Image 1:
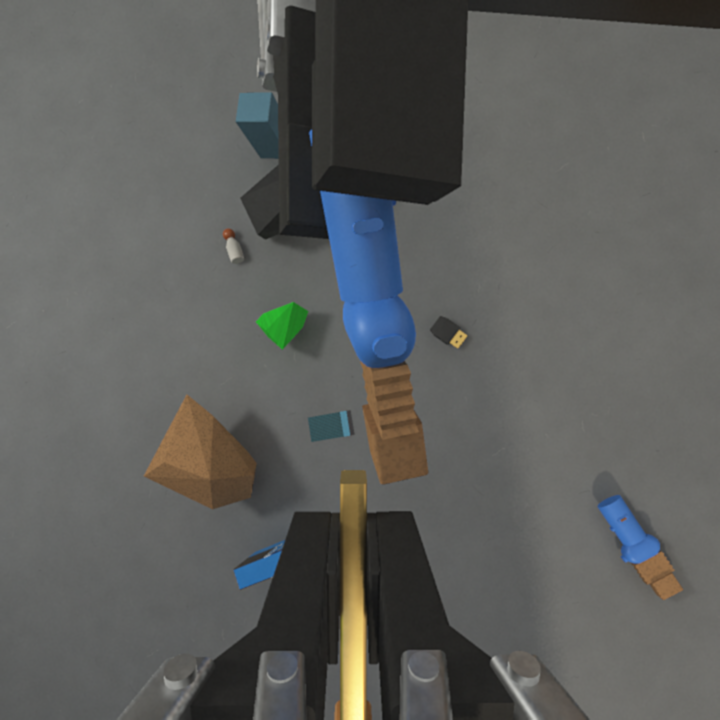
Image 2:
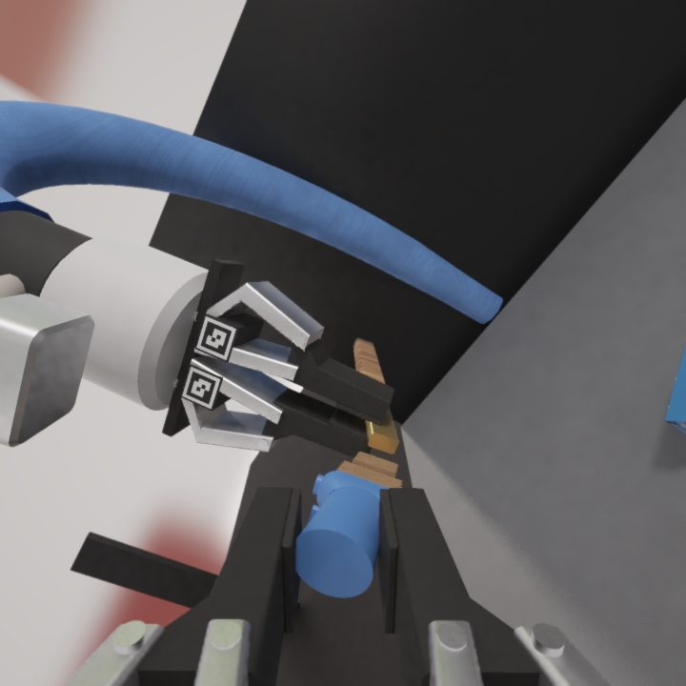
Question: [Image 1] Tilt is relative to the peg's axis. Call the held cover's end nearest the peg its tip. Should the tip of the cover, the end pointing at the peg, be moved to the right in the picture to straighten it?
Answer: No
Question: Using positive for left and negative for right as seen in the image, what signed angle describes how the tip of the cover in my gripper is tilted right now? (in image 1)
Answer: -9°
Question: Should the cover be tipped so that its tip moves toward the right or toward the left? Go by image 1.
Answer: Its tip should move toward the left.
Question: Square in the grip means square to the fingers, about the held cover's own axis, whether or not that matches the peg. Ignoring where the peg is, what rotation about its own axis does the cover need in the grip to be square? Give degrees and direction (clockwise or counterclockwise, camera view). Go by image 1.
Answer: 16° counterclockwise
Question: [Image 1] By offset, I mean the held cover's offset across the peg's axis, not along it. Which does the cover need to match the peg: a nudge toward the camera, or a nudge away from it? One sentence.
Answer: It needs a nudge toward the camera.
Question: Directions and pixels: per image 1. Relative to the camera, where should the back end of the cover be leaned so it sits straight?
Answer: Away from the camera
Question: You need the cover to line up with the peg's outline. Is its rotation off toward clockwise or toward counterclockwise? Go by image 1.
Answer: It's off toward counterclockwise.
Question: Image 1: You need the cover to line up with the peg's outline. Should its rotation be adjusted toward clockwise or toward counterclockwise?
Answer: It should be adjusted toward clockwise.
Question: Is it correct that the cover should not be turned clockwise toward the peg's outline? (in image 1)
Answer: No
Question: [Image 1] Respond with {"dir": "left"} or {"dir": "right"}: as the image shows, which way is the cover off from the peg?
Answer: {"dir": "right"}
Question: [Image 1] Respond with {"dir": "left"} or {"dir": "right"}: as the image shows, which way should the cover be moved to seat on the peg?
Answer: {"dir": "left"}
